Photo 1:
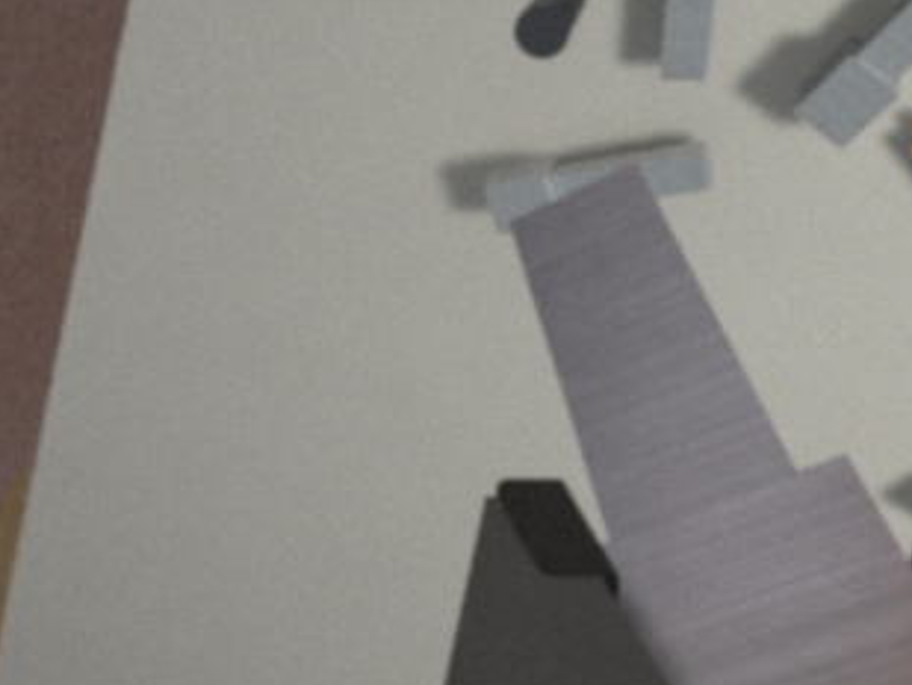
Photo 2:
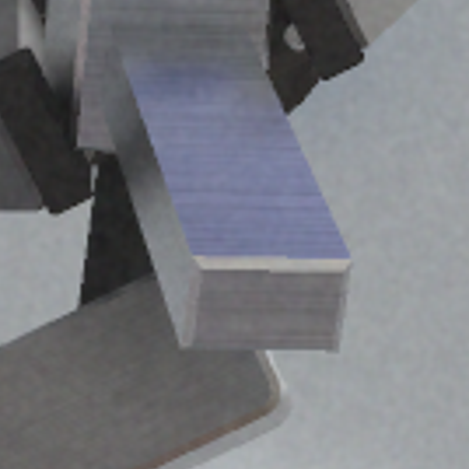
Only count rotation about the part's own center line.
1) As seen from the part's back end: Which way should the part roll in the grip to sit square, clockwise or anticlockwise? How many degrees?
clockwise, 31°
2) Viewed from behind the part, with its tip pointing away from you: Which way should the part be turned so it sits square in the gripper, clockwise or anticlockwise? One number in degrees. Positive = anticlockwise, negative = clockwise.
-31
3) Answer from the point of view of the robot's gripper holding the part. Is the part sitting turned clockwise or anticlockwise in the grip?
anticlockwise
